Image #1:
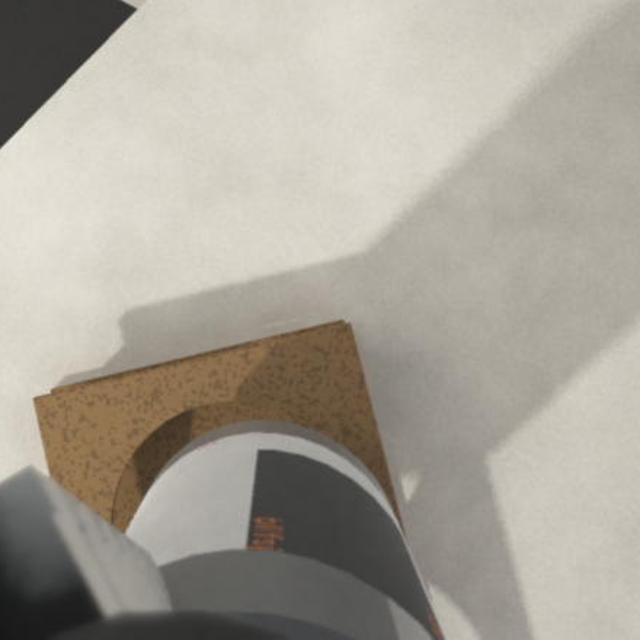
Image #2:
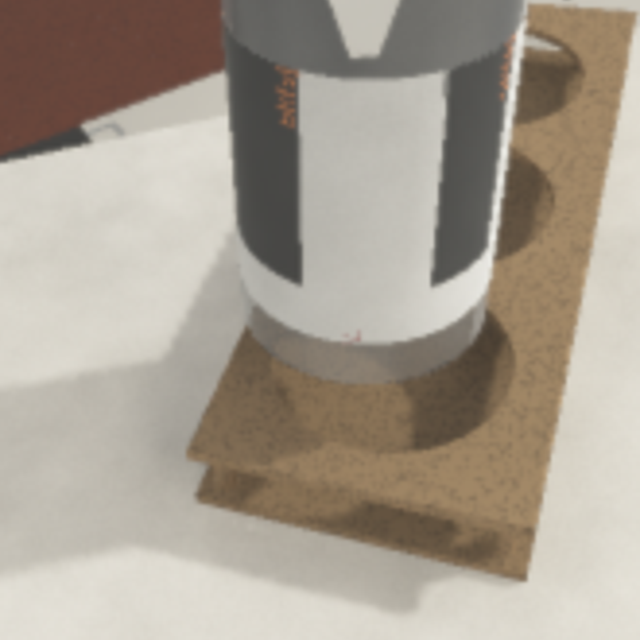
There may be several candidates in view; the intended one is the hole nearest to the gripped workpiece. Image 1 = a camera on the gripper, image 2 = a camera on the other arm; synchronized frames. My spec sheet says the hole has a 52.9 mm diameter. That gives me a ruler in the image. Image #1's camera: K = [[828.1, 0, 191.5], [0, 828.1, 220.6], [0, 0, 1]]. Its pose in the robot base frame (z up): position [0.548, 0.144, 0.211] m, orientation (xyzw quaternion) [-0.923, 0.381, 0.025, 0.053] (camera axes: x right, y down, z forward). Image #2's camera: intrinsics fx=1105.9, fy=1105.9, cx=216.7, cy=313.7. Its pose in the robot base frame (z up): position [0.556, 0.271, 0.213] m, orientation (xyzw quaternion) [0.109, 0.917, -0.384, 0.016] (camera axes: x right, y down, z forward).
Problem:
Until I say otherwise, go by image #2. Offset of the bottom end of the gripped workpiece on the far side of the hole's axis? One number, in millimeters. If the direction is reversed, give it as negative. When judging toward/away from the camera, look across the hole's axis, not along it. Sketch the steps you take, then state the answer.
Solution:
Image #2: leading end at (362, 302), hole at (390, 357)
Image #1: leading end at (266, 550), hole at (234, 528)
Let g be the gap along the axis, d the offset away from image #2's camera, and s the offset to the right in image #2
s ≈ -5.8 mm
In image #2 it looks 11.5 mm out along the axis: 0.67 g + 0.74 d + 0.01 s = 11.5
In image #1 it looks 6.7 mm across the axis (right is positive): 0.59 d - 0.81 s = 6.7
Solving: g = 13.5 mm, d = 3.4 mm
Final answer: 3.4
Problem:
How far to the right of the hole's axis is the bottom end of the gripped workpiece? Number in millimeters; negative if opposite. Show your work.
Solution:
Leading end at (362, 302), hole at (390, 357)
Gap along the axis ≈ 13.5 mm
Pushed straight in, it lands at (363, 345)
Its miss has a component of 26.5 px to the left
Scale that way ≈ 4.58 px/mm
Offset = 26.5 / 4.58 = 5.8 mm
Final answer: -5.8
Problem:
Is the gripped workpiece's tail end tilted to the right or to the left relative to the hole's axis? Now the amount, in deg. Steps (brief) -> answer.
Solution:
Leading end at (362, 302)
50 mm back along its center line: (368, 102)
If it were straight, that would be at (356, 108)
The difference has a component of 12.2 px to the right
At about 5.54 px/mm, that's 12.2 / 5.54 = 2.2 mm
Its tail end leans asin(2.2 / 50) = 3° that way, so its leading end points to the left
Final answer: Right, 3°
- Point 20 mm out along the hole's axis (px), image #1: (230, 558)
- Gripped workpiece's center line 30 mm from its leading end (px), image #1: (262, 619)
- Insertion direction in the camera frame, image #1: [0.09, 0.08, 0.99]
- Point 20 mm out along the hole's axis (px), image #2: (389, 291)
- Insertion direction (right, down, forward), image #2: [0.11, 0.70, 0.70]
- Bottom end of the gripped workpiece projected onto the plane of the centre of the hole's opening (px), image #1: (266, 529)
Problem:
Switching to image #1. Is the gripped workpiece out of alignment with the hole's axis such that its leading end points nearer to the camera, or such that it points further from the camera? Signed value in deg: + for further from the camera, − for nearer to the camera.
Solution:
-3
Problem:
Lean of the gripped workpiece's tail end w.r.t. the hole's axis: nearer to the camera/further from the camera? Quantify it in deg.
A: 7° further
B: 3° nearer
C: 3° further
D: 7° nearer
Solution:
C
